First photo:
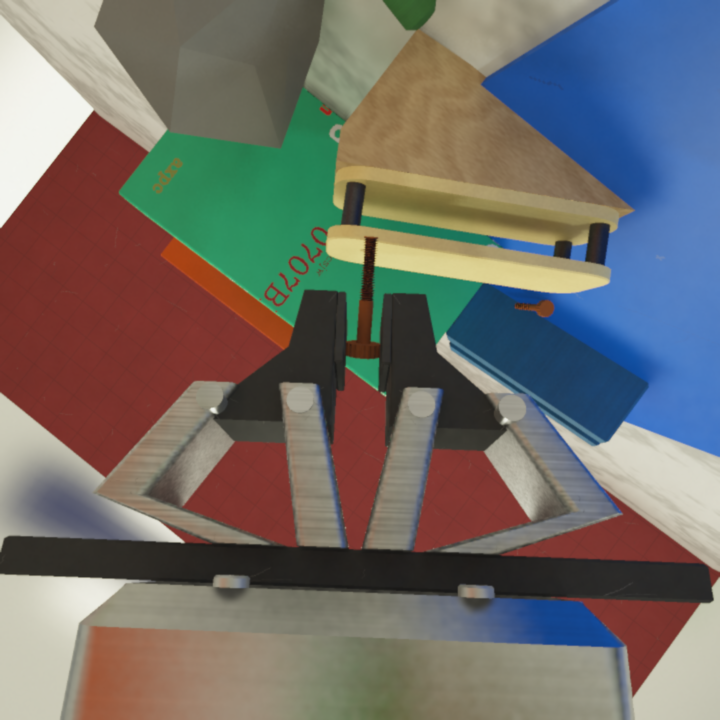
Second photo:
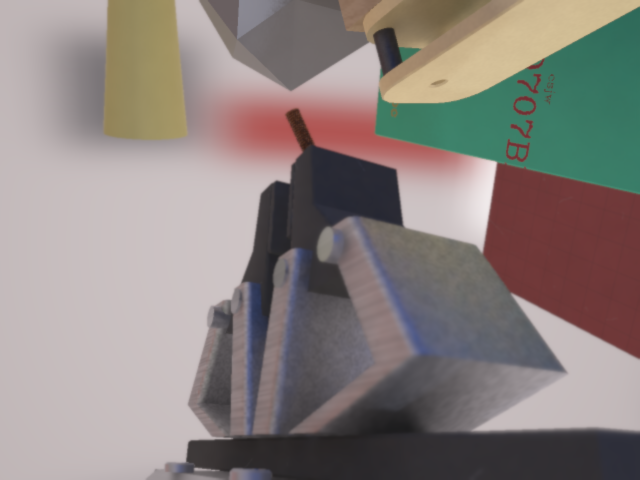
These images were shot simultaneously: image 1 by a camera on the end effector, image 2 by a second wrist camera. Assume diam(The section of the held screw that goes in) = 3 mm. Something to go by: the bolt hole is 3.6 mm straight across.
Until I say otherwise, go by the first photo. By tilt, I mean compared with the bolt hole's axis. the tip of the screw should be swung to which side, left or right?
right
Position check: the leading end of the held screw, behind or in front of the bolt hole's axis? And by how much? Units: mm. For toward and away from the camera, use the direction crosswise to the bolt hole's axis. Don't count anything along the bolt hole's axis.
40 mm in front
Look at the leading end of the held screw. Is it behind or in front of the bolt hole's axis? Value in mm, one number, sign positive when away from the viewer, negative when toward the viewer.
-40
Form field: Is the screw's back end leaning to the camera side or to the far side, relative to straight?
The back end leans 10.6° to the far side.
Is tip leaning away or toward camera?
toward
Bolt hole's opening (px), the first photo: (367, 251)
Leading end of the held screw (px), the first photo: (371, 236)
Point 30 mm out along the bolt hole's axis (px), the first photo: (352, 362)
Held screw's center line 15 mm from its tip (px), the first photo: (365, 313)
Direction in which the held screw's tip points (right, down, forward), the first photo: [0.07, -0.98, -0.19]
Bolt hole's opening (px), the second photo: (438, 83)
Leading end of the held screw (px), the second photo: (291, 111)
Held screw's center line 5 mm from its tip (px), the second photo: (302, 135)
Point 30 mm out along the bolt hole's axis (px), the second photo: (472, 212)
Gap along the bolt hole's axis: 5 mm
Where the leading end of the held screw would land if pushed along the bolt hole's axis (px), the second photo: (285, 84)
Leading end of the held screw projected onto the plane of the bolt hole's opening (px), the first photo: (375, 210)
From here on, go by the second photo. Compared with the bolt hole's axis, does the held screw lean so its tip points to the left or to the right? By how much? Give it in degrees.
10.7 deg left
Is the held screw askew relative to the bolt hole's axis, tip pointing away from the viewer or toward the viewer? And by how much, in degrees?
3.9 deg toward
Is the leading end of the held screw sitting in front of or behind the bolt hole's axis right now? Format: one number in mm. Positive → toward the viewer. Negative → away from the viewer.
26
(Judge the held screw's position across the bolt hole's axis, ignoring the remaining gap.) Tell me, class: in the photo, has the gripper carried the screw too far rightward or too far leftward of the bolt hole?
It has carried it too far leftward.
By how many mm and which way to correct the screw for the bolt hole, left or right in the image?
30 mm right
